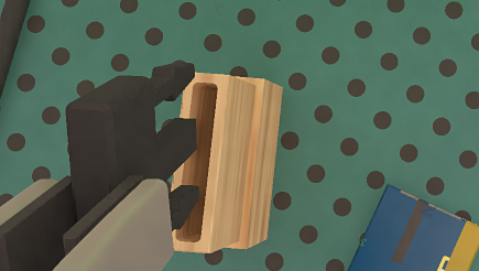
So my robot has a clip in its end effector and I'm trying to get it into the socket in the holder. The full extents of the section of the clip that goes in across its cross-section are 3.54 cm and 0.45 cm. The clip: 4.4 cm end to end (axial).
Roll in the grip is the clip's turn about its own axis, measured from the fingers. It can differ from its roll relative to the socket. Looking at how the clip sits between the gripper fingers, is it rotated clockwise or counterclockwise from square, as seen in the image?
Clockwise
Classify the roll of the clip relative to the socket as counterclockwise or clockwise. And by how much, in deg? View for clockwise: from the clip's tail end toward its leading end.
2.1° counterclockwise
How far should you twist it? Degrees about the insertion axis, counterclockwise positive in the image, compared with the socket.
-2.1
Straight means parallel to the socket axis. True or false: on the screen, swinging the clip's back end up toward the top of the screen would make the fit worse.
False
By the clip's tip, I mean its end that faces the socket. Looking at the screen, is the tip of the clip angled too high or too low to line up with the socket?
Too high
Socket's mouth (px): [196, 161]
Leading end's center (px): [186, 132]
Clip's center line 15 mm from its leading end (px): [161, 156]
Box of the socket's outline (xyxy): [174, 81, 218, 242]
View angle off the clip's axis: 26.7°
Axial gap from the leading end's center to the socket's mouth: 8.8 mm
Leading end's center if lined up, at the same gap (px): [184, 161]
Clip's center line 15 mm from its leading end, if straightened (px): [162, 130]
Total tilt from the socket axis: 20.5°
